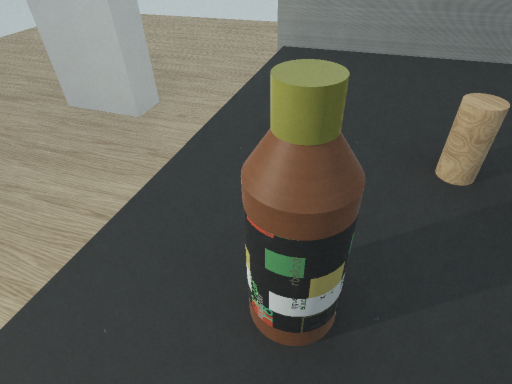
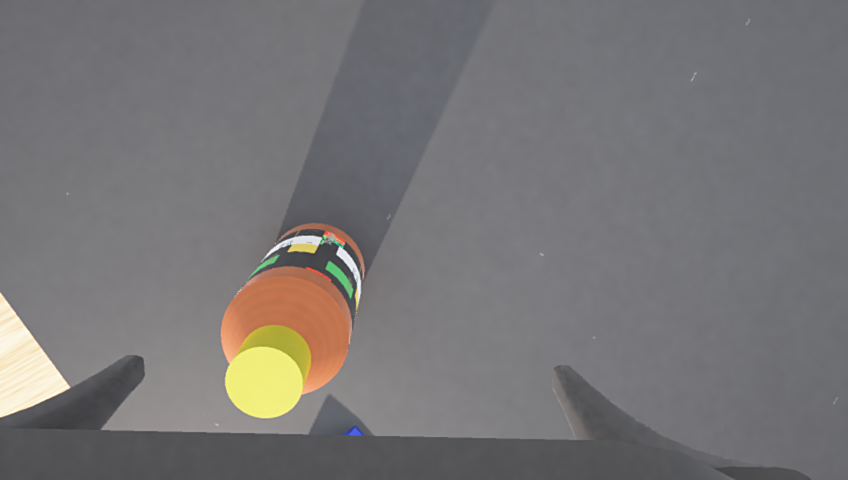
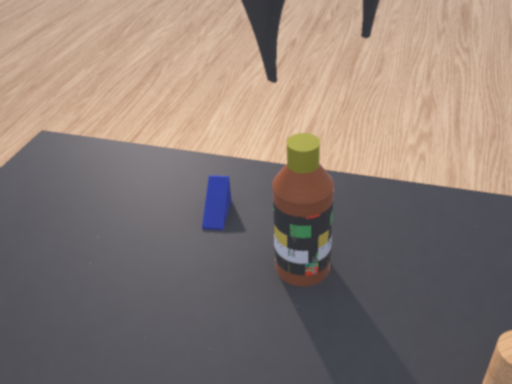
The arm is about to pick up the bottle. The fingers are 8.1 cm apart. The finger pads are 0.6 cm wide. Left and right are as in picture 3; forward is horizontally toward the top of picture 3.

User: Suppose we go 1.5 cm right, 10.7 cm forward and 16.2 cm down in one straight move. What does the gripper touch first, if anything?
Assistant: The bottle
